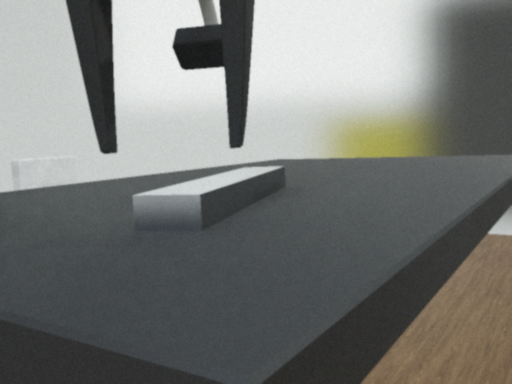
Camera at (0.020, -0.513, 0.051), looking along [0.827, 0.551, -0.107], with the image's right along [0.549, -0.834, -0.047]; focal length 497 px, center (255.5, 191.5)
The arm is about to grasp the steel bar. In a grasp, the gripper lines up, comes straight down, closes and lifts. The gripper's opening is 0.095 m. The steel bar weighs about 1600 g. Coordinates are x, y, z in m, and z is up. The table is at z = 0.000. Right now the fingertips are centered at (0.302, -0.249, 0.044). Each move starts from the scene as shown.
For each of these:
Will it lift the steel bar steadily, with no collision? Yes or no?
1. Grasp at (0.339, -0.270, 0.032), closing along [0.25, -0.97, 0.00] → No
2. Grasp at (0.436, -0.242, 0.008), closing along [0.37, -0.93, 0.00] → No
